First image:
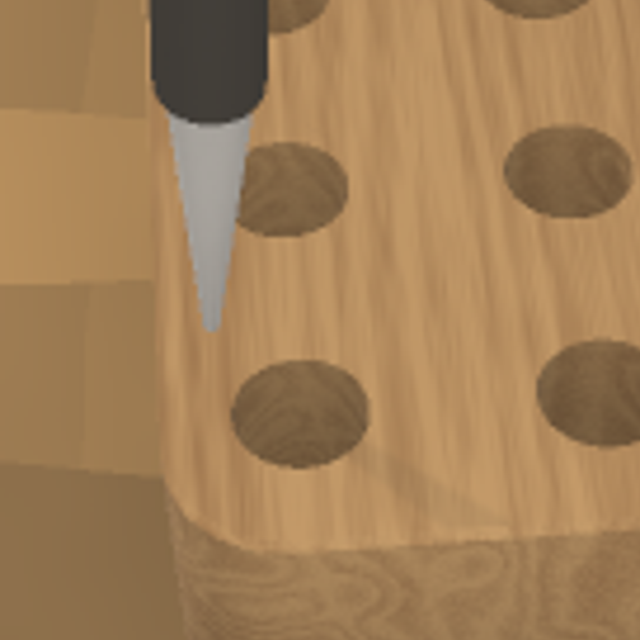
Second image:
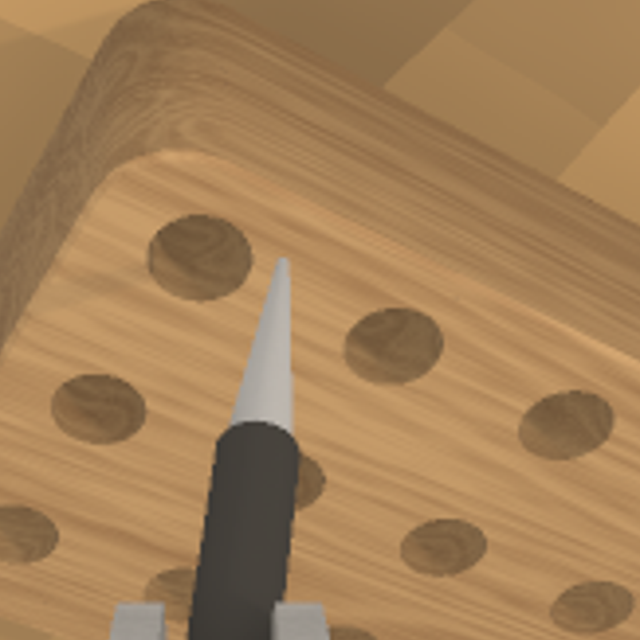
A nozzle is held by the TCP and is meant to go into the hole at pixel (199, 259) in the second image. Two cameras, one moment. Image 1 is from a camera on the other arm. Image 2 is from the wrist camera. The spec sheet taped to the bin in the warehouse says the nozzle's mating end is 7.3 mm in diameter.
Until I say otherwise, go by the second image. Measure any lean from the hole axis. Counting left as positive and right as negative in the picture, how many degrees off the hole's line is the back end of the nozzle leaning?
6.2°

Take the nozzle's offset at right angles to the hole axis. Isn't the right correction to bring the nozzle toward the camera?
No

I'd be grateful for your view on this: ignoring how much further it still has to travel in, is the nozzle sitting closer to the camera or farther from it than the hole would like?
closer

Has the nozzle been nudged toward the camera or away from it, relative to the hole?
Toward it

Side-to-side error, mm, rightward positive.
9.8 mm

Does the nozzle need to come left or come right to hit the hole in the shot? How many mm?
Left, 9.8 mm
